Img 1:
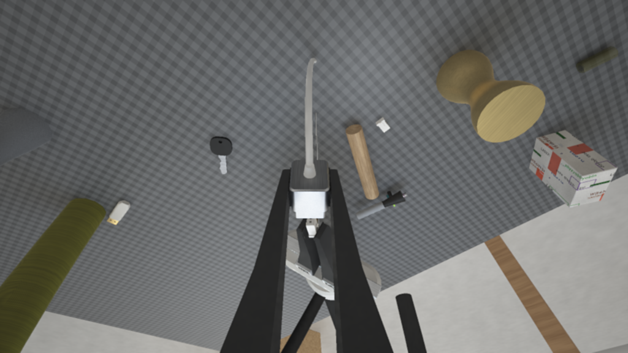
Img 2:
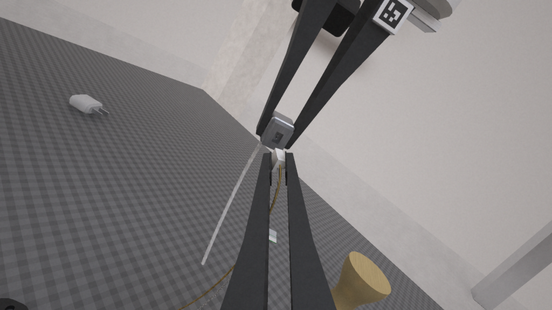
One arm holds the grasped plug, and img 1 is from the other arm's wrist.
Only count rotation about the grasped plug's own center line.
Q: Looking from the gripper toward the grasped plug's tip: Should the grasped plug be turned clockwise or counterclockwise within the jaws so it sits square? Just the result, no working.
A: Counterclockwise
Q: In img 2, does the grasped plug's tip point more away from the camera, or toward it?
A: Away
